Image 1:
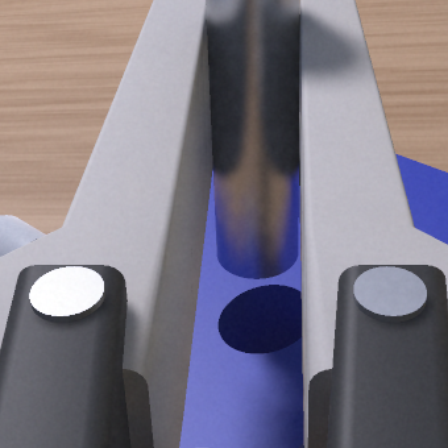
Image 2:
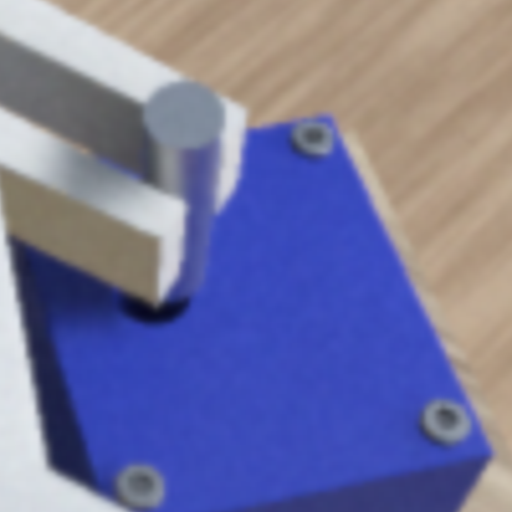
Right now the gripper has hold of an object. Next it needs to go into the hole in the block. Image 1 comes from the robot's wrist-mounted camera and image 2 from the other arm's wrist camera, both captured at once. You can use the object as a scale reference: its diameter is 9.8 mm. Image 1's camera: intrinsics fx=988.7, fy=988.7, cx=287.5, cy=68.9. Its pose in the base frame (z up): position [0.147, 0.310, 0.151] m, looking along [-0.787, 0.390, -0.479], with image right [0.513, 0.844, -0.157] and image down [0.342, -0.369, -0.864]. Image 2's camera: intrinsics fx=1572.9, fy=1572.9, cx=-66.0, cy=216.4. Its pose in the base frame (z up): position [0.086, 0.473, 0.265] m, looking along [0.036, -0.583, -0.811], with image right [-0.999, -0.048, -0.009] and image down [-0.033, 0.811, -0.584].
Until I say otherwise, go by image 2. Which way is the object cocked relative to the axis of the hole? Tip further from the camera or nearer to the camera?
further
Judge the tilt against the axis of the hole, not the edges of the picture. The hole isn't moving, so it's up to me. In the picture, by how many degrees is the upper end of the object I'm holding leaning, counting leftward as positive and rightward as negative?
3°
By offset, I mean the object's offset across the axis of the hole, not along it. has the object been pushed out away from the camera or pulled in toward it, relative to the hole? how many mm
pulled in toward the camera, 1.2 mm
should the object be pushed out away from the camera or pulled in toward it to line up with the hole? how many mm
pushed out away from the camera, 1.2 mm
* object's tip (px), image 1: x=257, y=251
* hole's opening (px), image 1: x=265, y=317
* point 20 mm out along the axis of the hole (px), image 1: x=235, y=185
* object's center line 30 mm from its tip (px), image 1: x=253, y=27
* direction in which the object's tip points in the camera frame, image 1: [0.00, 0.88, 0.48]
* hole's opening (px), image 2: x=151, y=291
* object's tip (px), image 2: x=170, y=270
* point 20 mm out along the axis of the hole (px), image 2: x=166, y=213
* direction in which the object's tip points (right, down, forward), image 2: [0.09, 0.47, 0.88]
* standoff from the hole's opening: 8.3 mm
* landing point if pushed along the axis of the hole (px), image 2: x=164, y=301
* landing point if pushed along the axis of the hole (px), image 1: x=269, y=303
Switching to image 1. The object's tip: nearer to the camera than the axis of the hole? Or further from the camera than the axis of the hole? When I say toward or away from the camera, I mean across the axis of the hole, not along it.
further
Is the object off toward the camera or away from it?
away
